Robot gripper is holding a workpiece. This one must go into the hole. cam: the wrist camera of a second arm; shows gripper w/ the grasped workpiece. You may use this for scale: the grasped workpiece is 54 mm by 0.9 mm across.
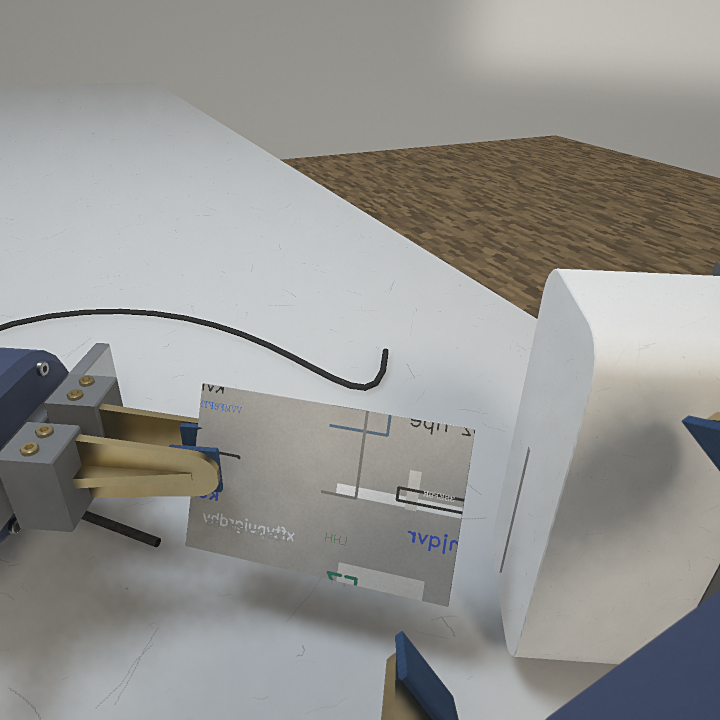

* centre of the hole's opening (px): (513, 517)
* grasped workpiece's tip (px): (461, 519)
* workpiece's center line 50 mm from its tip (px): (299, 486)
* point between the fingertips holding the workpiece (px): (225, 459)
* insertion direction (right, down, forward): [1.00, 0.05, -0.04]
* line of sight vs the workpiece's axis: 89.4°
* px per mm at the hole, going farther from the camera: 0.7
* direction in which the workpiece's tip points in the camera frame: [0.97, 0.15, -0.20]

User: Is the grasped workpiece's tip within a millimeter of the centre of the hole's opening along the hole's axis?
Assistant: no
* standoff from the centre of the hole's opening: 17.4 mm
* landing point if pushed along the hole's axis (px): (521, 522)

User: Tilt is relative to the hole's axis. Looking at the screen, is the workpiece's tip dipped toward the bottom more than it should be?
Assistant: Yes

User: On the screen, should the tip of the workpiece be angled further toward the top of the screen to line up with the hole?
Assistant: Yes

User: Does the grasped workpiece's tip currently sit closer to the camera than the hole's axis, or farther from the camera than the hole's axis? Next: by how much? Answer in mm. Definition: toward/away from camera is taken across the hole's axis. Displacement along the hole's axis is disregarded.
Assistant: closer, 10.4 mm

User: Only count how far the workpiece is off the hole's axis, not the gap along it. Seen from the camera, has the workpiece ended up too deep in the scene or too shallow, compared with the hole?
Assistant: Too shallow

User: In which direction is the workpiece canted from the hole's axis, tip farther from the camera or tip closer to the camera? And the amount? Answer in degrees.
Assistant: closer, 7.6°

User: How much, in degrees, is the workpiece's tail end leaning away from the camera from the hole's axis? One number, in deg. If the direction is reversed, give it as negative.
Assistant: 7.6

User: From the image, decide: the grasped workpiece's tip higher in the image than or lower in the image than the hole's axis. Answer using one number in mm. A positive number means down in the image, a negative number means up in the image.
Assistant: 1.5

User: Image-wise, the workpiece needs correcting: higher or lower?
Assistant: Higher

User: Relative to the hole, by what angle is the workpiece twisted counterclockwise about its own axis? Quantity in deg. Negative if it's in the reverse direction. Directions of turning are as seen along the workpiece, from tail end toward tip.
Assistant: 26.8

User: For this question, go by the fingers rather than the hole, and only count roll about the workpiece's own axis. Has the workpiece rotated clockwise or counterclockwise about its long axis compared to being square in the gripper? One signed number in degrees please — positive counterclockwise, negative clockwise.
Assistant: 26.8
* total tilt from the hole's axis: 10.7°
